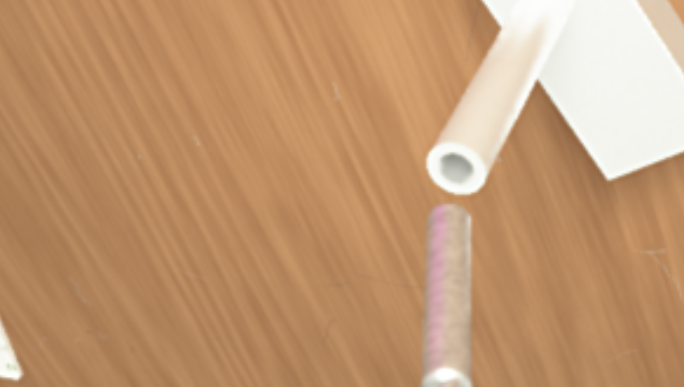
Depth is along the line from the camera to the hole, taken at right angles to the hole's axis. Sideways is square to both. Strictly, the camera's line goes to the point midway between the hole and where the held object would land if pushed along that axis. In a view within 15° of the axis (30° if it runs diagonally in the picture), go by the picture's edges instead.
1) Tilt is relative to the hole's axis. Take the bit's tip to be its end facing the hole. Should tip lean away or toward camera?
toward
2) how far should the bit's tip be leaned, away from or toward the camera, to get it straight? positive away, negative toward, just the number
-6.5°
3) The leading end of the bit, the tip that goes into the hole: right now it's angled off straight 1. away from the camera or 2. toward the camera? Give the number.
1
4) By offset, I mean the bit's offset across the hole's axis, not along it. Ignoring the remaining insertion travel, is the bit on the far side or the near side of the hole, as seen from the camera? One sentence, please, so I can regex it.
It is on the near side.
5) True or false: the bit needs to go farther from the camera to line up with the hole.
True
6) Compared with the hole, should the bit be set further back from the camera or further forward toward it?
Further back
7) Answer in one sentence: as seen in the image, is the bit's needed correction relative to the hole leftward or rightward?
Its needed correction is leftward.
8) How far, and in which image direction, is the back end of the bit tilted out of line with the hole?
16.4° to the right
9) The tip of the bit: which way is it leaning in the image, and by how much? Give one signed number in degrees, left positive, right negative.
16.4°
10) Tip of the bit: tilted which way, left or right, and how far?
16.4° to the left
